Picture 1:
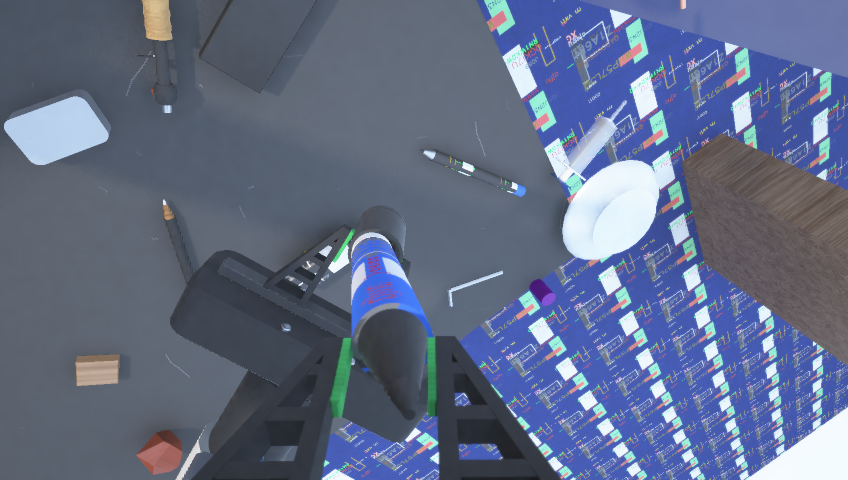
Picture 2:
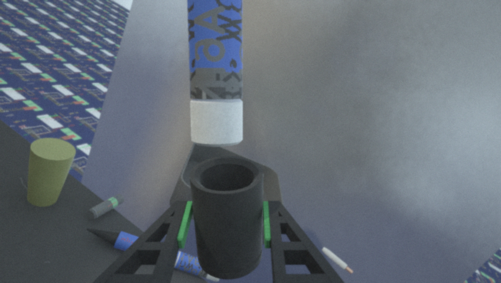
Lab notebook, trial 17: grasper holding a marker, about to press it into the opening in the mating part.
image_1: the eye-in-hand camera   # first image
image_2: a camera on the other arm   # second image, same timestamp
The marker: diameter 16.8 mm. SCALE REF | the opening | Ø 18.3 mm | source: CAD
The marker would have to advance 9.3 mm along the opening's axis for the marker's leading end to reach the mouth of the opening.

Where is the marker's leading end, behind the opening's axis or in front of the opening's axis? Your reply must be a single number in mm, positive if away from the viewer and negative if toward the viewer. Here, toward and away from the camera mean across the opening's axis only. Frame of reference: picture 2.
+4
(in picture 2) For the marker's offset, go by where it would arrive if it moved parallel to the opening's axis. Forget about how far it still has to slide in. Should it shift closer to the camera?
Yes
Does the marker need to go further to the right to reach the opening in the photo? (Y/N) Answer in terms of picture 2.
Y
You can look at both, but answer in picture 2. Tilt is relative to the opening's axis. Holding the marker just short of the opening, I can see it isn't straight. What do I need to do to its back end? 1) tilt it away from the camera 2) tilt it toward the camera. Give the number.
2
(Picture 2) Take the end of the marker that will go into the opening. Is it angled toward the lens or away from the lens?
Toward the lens
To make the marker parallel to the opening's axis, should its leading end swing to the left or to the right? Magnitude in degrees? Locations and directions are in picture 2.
1.9 degrees right
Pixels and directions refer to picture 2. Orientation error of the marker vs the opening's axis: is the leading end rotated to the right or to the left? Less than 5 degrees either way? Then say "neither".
neither
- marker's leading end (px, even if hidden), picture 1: (371, 252)
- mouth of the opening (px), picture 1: (375, 255)
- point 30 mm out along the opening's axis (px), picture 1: (368, 284)
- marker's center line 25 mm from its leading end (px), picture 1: (374, 263)
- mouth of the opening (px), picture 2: (226, 172)
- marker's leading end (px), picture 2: (217, 142)
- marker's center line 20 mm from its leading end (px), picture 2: (216, 81)
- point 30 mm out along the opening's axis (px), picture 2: (223, 84)
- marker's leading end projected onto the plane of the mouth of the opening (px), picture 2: (218, 166)
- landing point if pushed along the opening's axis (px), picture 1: (373, 244)
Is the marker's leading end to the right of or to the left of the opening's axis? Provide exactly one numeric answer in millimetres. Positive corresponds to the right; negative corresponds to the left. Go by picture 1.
-2
